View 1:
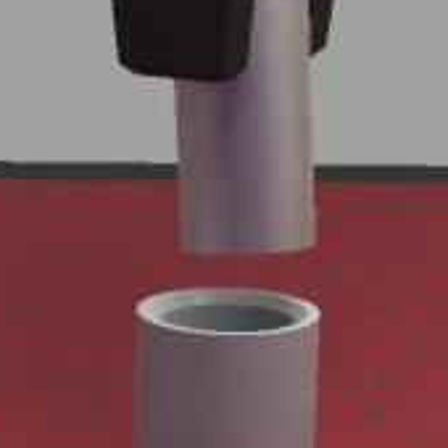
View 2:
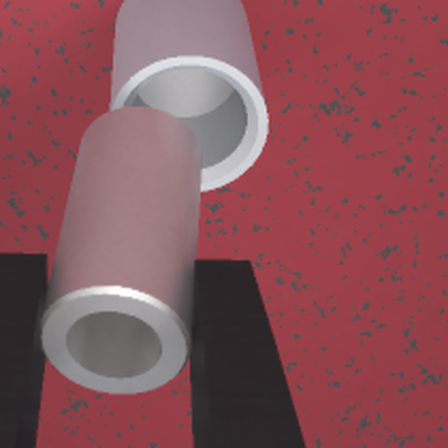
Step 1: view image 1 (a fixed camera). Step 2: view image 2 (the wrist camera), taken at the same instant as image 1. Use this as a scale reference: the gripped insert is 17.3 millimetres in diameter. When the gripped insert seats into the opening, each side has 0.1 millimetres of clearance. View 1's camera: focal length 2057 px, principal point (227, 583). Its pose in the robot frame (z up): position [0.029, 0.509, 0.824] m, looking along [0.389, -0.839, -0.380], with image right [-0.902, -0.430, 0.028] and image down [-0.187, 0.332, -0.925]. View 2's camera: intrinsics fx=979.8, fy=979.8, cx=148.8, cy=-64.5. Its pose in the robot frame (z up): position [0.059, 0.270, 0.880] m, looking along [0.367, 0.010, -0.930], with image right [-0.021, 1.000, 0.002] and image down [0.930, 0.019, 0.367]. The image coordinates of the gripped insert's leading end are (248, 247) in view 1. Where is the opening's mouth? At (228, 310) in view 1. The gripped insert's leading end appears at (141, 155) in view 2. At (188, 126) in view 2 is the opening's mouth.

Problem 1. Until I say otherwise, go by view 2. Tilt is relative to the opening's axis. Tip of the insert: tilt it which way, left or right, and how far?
5.4° to the left

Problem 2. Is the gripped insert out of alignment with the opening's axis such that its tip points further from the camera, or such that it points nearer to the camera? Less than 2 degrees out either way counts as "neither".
Nearer

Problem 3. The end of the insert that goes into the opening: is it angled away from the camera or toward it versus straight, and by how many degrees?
Toward the camera, 6.4°
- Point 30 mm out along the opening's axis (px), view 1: (235, 70)
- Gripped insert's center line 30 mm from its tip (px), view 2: (115, 332)
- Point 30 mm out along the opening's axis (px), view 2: (198, 265)
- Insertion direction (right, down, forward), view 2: [0.00, -0.37, 0.93]
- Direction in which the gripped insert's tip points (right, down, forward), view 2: [0.09, -0.47, 0.88]
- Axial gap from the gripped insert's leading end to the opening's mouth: 6.7 mm
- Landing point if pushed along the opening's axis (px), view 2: (141, 129)
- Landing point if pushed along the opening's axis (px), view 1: (246, 298)

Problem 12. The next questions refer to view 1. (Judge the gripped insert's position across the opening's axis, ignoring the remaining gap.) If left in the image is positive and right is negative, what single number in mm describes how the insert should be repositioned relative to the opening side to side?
+2.3 mm

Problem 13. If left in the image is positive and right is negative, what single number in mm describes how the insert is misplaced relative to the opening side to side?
-2.3 mm

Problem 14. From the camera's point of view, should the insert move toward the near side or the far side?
Toward the near side.

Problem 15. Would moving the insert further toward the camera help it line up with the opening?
Yes
